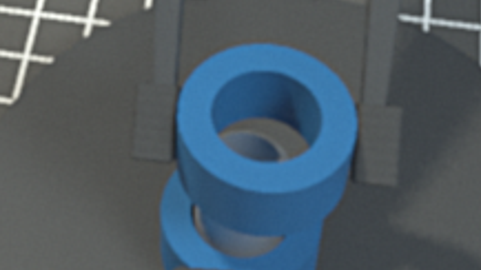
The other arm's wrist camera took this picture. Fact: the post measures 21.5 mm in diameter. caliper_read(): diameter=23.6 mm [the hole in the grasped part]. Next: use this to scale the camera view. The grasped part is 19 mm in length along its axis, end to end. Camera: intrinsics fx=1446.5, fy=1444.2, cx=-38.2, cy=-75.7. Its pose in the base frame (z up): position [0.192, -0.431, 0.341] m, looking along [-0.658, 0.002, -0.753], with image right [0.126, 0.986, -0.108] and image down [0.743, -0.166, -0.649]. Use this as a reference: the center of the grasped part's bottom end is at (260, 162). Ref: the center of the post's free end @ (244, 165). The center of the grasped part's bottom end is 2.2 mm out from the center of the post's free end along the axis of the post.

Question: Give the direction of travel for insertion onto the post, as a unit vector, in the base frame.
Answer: [0.00, 0.00, -1.00]
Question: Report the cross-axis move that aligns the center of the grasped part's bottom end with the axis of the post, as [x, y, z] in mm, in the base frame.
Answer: [-1.2, -3.4, 0.0]
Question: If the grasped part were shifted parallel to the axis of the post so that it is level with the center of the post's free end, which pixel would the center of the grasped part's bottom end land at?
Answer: (260, 167)
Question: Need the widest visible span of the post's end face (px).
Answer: 78 px
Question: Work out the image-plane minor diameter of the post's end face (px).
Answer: 66 px
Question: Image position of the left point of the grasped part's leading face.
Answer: (176, 152)
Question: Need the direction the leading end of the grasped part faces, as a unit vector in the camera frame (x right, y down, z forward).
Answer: [0.09, 0.65, 0.75]
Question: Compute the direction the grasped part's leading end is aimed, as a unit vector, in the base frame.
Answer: [0.00, -0.01, -1.00]
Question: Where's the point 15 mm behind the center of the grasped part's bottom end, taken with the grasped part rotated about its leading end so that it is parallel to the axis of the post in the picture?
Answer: (264, 126)
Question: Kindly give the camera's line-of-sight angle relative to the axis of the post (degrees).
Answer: 31 degrees
